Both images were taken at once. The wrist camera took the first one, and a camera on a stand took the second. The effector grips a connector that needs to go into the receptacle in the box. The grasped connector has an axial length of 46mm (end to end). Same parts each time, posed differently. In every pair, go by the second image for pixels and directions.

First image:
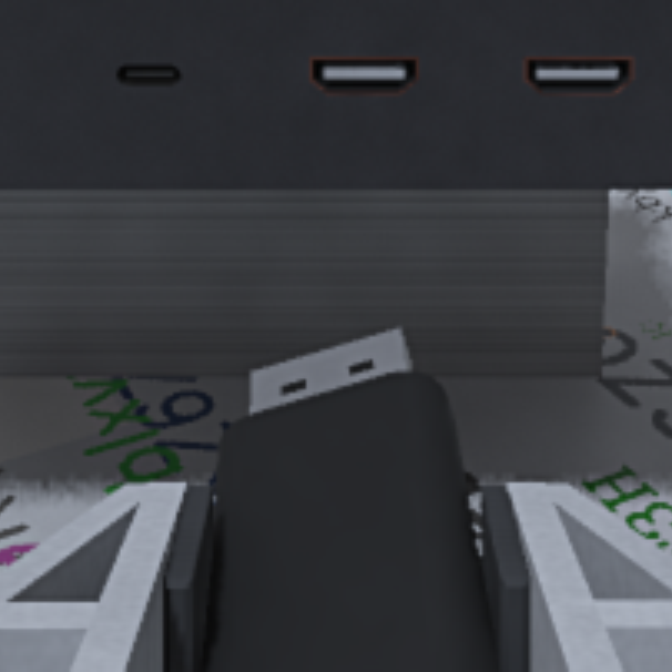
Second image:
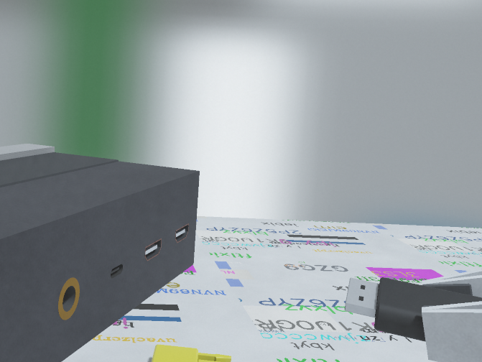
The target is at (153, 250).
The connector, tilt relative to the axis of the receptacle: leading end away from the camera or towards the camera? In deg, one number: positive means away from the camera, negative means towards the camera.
-3
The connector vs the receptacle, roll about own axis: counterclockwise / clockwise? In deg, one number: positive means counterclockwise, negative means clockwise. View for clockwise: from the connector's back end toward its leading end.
+17

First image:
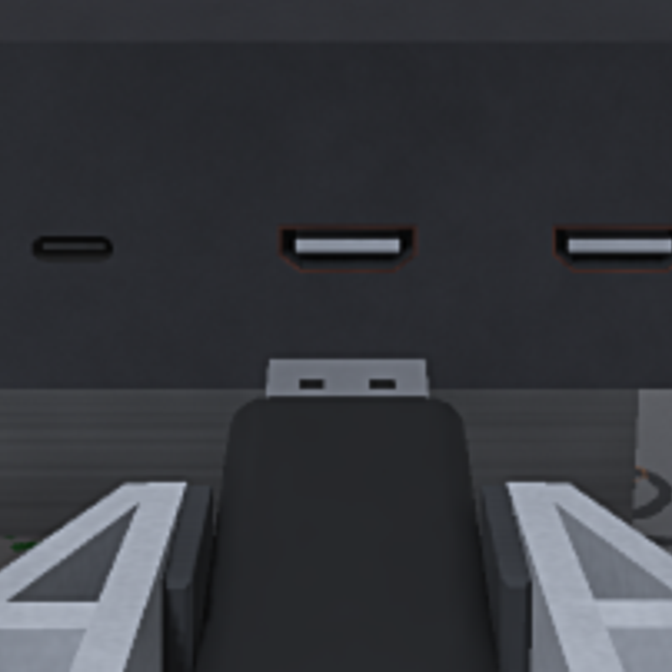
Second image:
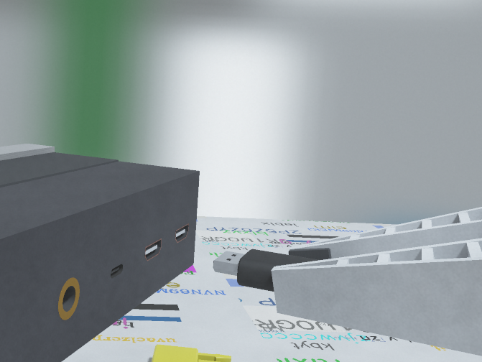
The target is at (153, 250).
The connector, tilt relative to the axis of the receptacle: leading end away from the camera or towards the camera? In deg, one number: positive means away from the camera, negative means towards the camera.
0
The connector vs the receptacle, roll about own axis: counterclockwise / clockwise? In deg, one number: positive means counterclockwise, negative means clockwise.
0

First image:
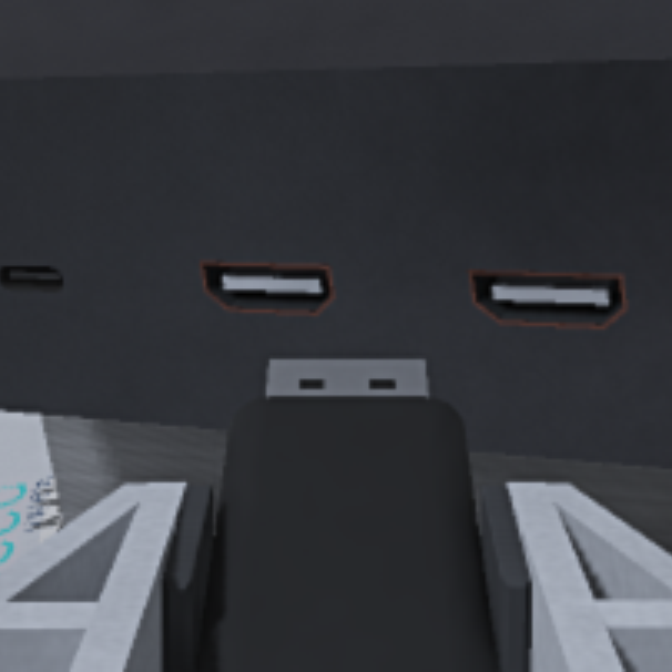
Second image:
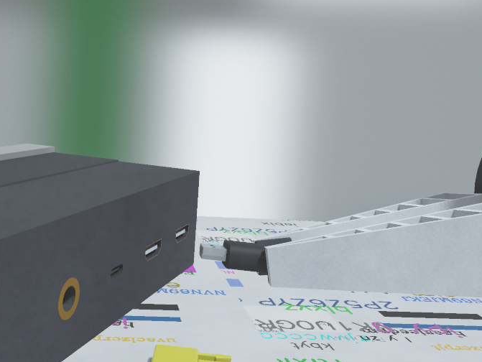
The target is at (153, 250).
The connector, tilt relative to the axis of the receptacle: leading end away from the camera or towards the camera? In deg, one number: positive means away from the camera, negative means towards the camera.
-21
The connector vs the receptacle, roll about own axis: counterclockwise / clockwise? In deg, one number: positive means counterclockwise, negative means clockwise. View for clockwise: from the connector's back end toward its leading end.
-10

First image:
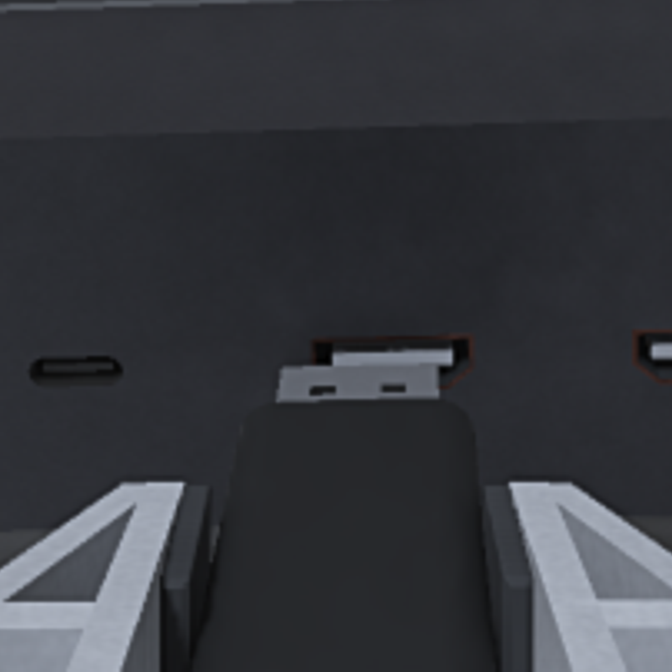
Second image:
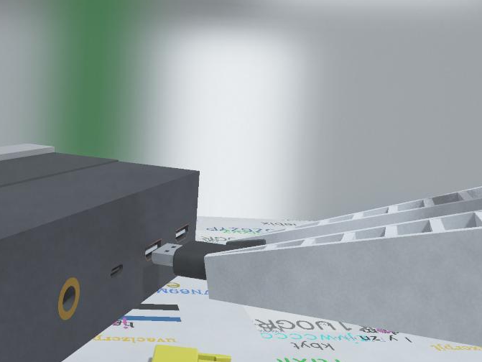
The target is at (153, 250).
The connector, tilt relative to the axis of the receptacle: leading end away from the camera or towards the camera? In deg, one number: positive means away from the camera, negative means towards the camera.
+1
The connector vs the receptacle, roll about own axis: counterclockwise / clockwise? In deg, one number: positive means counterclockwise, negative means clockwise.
+1

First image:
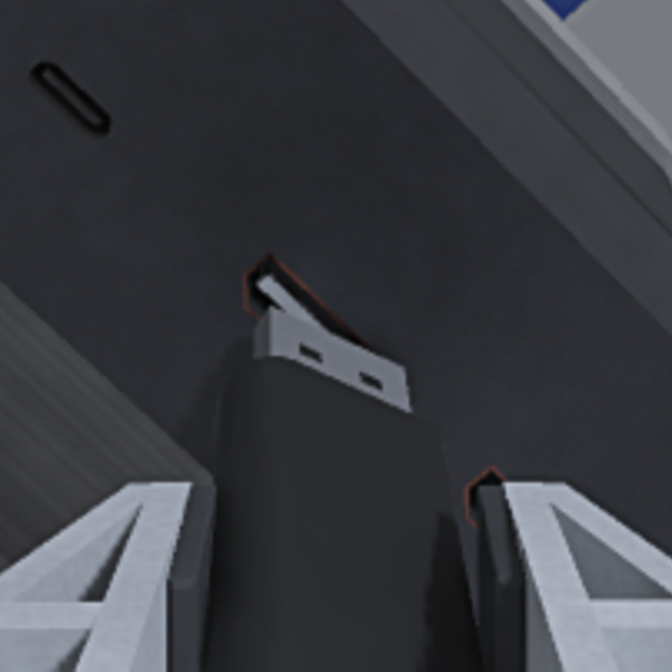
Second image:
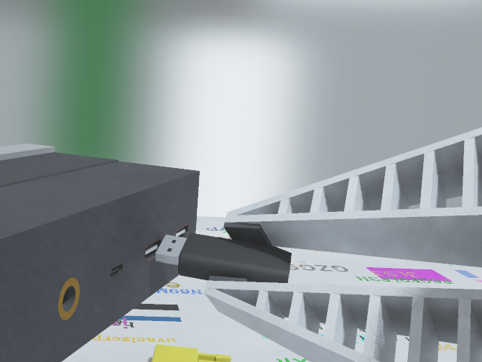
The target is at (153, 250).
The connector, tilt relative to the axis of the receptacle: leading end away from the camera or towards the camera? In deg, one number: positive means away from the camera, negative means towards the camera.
-8
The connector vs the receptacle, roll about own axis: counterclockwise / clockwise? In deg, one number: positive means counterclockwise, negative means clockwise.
+15

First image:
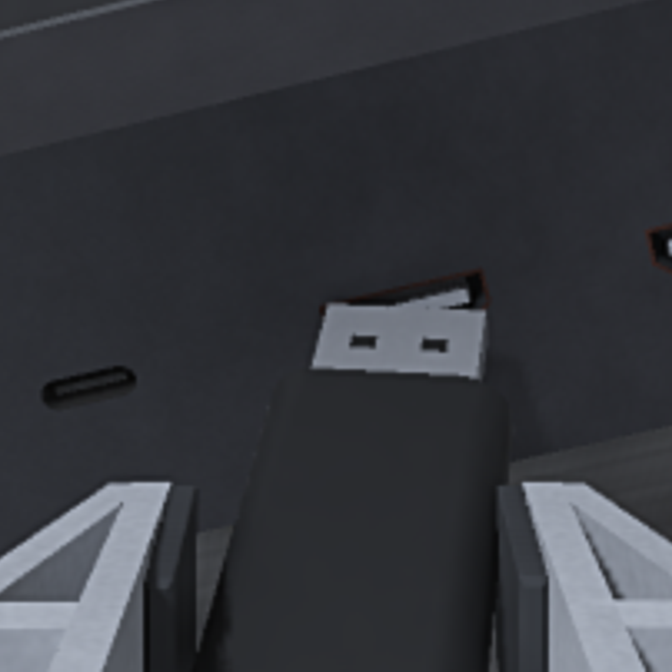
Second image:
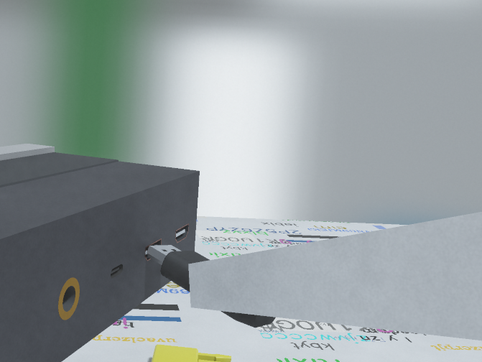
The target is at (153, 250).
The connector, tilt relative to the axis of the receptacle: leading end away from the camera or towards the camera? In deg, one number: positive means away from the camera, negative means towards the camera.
+11
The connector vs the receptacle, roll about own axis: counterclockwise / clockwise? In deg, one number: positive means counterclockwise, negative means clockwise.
-8
